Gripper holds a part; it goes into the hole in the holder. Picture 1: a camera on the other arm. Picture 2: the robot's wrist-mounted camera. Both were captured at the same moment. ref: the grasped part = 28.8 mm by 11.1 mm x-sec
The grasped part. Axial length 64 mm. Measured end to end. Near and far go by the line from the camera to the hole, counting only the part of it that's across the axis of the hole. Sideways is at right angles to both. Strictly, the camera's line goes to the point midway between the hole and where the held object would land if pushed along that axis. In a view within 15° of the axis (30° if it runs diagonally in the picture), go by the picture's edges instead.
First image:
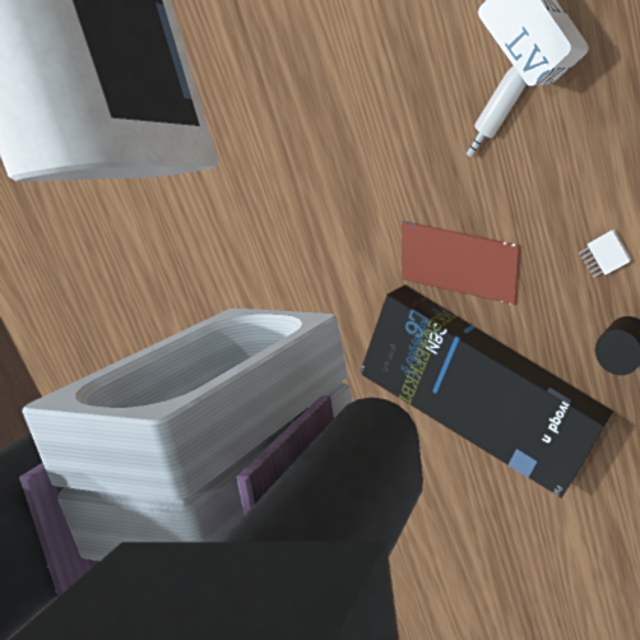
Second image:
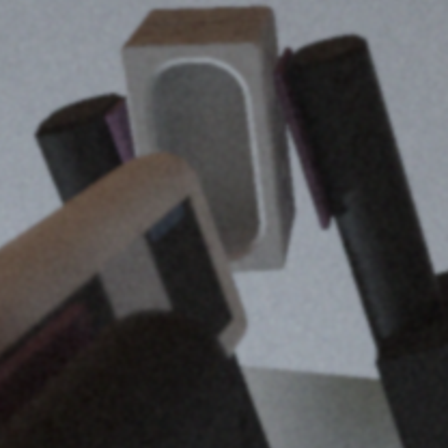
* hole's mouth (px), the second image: [206, 164]
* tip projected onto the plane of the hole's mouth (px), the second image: [211, 185]
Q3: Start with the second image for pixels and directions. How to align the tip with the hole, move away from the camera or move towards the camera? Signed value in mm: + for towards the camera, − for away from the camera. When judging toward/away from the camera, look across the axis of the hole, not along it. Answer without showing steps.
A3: 3
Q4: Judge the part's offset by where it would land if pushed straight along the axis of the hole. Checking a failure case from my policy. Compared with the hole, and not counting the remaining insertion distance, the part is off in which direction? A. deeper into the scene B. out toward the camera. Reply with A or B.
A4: A
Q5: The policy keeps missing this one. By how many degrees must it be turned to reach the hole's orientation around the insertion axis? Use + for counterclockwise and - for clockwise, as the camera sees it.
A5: -13.5°
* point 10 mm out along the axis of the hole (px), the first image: [182, 285]
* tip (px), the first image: [129, 173]
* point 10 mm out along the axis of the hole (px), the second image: [196, 188]
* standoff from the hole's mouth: 25 mm
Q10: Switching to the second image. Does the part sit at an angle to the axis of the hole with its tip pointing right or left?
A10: right
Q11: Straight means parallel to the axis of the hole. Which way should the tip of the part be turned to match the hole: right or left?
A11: Left
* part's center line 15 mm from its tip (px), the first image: [85, 39]
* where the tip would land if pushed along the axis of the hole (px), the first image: [184, 364]
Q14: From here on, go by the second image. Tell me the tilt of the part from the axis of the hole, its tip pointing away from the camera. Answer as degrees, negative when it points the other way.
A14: 1.3
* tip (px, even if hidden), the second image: [184, 254]
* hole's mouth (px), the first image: [201, 354]
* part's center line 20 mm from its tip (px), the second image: [129, 308]
